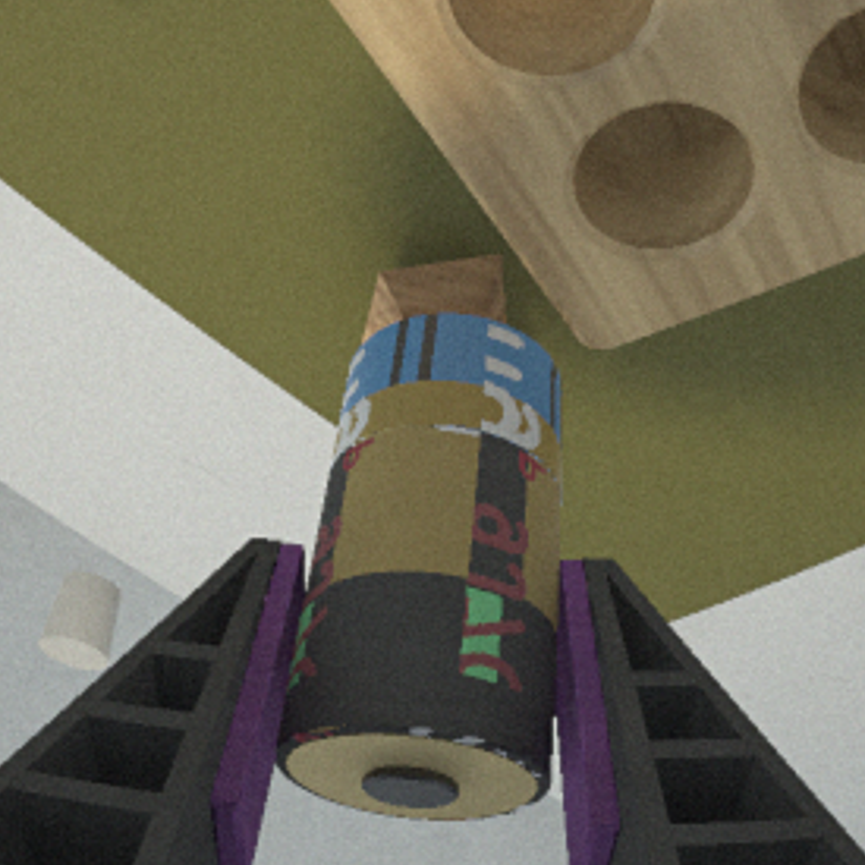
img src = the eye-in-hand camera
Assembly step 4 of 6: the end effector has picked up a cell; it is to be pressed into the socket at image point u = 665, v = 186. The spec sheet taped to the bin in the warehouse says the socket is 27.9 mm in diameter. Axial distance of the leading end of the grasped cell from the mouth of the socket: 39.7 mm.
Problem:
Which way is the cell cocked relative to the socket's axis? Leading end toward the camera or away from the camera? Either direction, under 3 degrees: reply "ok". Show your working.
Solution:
Leading end at [455, 387]
50 mm back along its center line: [411, 781]
If it were straight, that would be at [426, 784]
The difference has a component of 2.6 px toward the camera
At about 3.68 px/mm, that's 2.6 / 3.68 = 0.7 mm
Its back end leans asin(0.7 / 50) = 1° that way, so its leading end points away from the camera
=> ok
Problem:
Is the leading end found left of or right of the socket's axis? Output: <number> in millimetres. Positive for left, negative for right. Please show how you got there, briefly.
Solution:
Leading end at [455, 387], socket at [665, 186]
Gap along the axis ≈ 39.7 mm
Pushed straight in, it lands at [467, 185]
Its miss has a component of 197.9 px left
Scale that way ≈ 6.68 px/mm
Offset = 197.9 / 6.68 = 29.6 mm
=> 29.6
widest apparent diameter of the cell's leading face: 212 px
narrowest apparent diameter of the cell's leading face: 141 px
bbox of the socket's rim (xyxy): [573, 109, 756, 255]
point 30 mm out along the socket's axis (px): [689, 330]
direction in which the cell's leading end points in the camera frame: [0.10, -0.66, 0.75]
